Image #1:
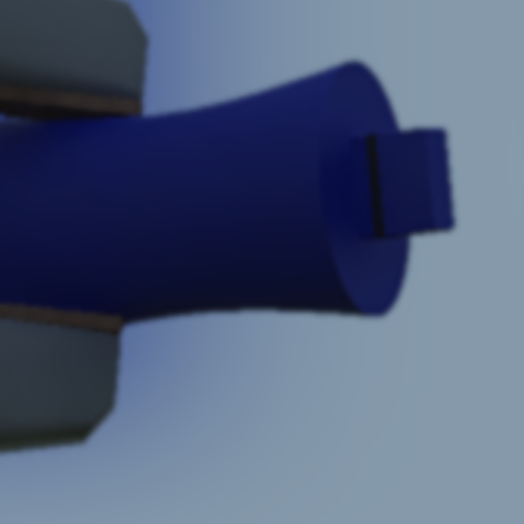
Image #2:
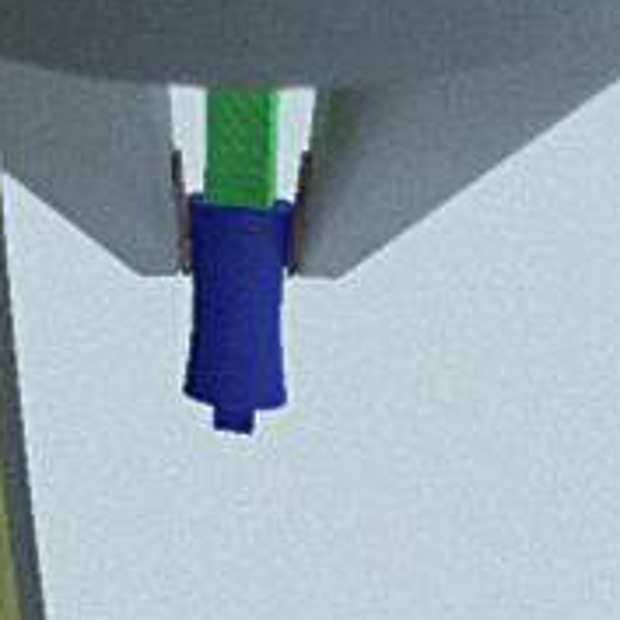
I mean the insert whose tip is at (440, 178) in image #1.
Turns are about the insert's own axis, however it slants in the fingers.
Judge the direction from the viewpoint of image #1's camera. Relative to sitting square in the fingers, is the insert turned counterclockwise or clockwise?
Counterclockwise
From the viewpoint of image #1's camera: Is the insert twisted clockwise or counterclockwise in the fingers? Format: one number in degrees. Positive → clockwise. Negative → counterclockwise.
-15
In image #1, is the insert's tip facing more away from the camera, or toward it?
Toward
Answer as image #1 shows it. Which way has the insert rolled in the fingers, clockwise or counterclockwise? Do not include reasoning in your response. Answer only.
Counterclockwise
